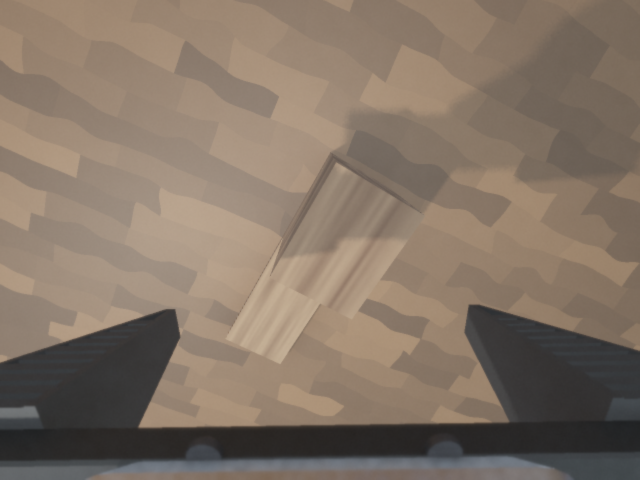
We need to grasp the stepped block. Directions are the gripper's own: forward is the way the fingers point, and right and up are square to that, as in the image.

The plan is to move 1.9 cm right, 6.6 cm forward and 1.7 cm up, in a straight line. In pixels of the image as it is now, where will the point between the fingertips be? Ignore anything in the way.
(358, 214)

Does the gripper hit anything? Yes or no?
No

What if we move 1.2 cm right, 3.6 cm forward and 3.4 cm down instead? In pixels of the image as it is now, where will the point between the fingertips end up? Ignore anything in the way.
(347, 338)

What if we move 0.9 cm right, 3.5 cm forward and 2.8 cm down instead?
(341, 328)

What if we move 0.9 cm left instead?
(294, 321)

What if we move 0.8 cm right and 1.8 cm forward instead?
(342, 292)
